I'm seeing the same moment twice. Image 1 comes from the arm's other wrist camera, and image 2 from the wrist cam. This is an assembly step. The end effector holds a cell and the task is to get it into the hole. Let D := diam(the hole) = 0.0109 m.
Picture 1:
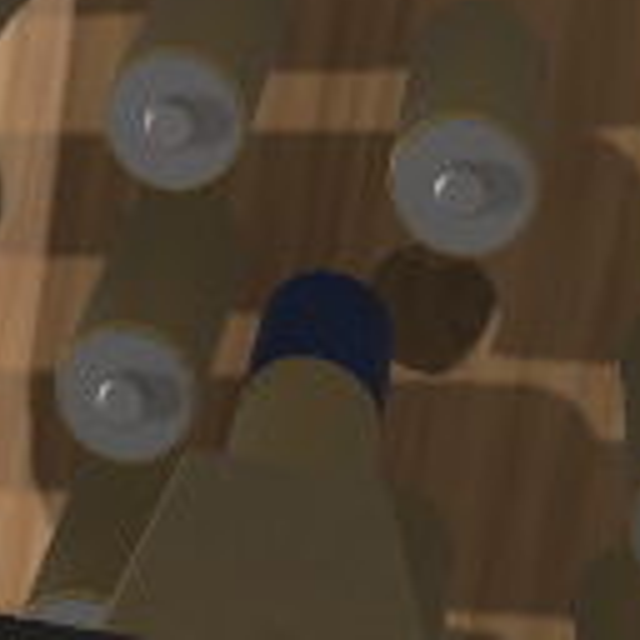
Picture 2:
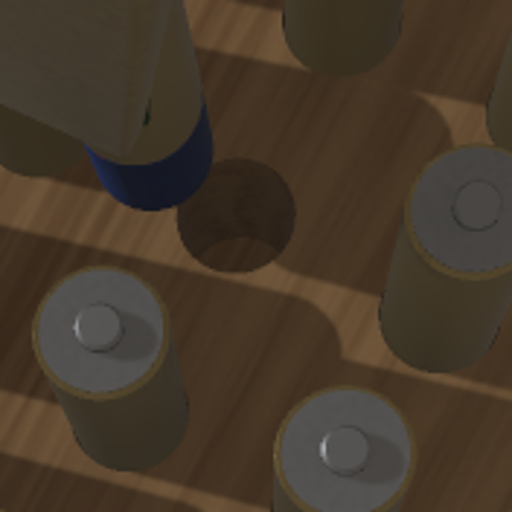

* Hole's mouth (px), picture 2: (236, 215)
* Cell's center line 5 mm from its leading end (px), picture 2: (147, 132)
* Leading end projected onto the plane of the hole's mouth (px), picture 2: (159, 184)
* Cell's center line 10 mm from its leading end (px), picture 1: (312, 403)
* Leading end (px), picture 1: (327, 330)
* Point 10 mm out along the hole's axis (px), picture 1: (423, 368)

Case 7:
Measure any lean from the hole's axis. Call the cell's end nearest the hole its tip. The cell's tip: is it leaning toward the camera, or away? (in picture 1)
toward

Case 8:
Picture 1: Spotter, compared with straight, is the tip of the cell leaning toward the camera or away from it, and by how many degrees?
Toward the camera, 5.1°
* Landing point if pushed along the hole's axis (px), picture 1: (336, 292)
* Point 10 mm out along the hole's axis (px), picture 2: (233, 170)

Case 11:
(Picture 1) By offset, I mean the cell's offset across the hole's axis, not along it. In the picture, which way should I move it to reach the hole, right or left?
right

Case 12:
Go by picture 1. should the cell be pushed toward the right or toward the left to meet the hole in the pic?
toward the right
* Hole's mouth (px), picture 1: (431, 309)
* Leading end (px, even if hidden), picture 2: (154, 152)
